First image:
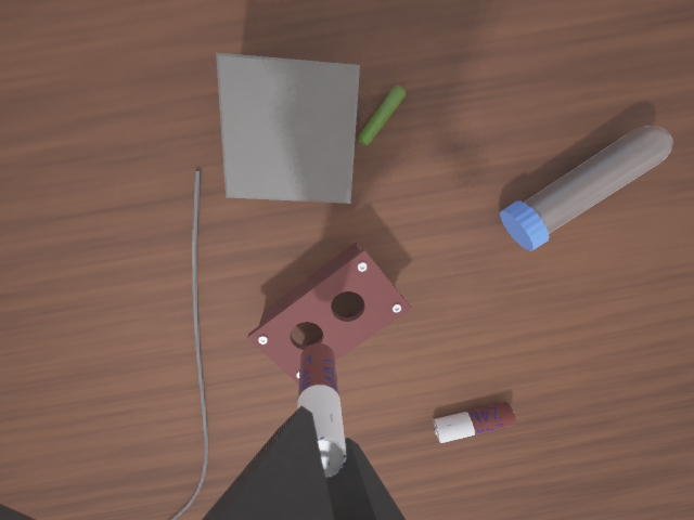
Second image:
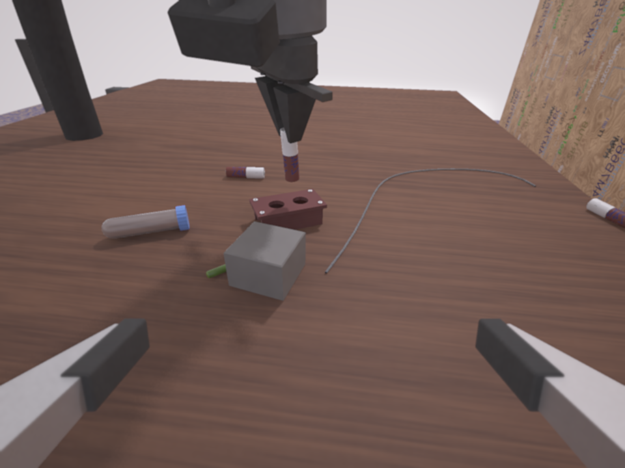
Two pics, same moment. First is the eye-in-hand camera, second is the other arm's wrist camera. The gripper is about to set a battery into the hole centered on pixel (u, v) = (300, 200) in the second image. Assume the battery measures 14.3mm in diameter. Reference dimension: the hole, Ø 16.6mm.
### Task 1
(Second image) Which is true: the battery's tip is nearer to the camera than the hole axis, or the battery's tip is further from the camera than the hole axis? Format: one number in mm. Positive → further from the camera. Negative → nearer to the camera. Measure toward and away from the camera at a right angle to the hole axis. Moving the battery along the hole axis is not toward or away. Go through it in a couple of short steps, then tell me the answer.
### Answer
The second image: tip at (292, 178), hole at (300, 200)
The first image: tip at (317, 358), hole at (306, 336)
Let g be the gap along the axis, d the offset away from the second image's camera, and s the offset to the right in the second image
s ≈ -7.8 mm
In the second image it looks 21.1 mm out along the axis: 0.88 g + 0.47 d + 0.01 s = 21.1
In the first image it looks 8.6 mm out along the axis: 0.56 g + 0.75 d + 0.34 s = 8.6
Solving: g = 26.7 mm, d = -4.9 mm
Answer: -4.9

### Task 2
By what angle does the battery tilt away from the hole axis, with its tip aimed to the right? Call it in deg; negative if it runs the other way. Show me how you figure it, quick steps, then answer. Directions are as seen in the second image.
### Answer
Tip at (292, 178)
30 mm back along its center line: (290, 150)
If it were straight, that would be at (291, 149)
The difference has a component of 1.8 px to the left
At about 1.08 px/mm, that's 1.8 / 1.08 = 1.7 mm
Its back end leans asin(1.7 / 30) = 3° that way, so its tip points to the right
Answer: 3

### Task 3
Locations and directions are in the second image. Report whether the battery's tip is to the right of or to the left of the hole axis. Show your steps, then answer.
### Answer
Tip at (292, 178), hole at (300, 200)
Gap along the axis ≈ 26.5 mm
Pushed straight in, it lands at (292, 202)
Its miss has a component of 7.5 px to the left
Scale that way ≈ 0.96 px/mm
Offset = 7.5 / 0.96 = 7.8 mm
Answer: Left

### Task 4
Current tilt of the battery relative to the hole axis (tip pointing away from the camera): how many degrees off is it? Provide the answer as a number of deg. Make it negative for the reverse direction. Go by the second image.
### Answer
5
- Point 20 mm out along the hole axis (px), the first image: (305, 362)
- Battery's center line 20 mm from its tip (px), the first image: (318, 388)
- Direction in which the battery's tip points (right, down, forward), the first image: [-0.10, -0.27, 0.96]
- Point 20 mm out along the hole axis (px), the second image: (300, 182)
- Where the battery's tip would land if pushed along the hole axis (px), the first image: (318, 323)
